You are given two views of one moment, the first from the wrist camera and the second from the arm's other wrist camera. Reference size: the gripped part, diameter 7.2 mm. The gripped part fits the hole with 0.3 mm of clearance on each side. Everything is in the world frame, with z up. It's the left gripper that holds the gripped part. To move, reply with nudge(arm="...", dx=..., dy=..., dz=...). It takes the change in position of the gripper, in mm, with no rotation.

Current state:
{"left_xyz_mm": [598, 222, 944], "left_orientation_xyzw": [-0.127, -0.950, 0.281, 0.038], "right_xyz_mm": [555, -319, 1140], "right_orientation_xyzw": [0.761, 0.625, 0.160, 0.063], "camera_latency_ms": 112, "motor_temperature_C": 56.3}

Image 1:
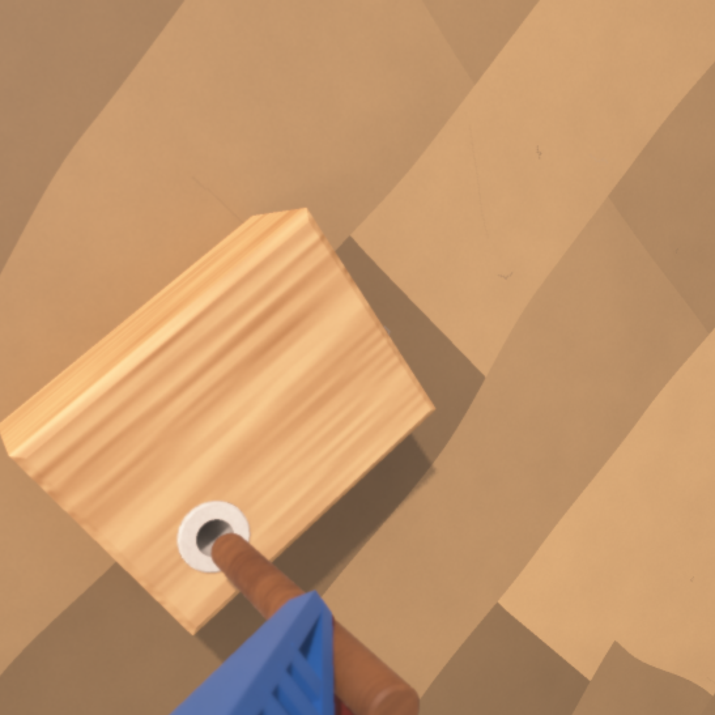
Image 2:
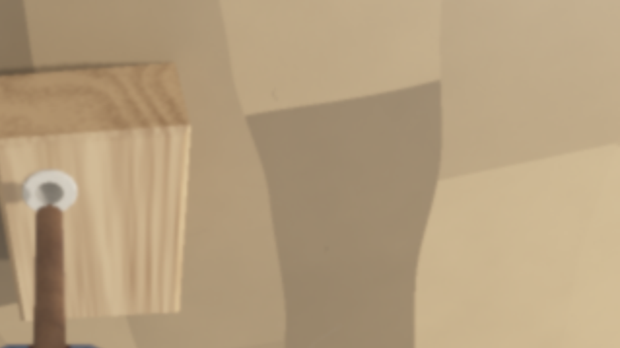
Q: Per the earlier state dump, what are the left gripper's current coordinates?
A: [598, 222, 944]
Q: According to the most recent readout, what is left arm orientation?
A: [-0.127, -0.950, 0.281, 0.038]
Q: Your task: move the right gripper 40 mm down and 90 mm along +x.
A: nudge(arm="right", dx=90, dy=0, dz=-40)
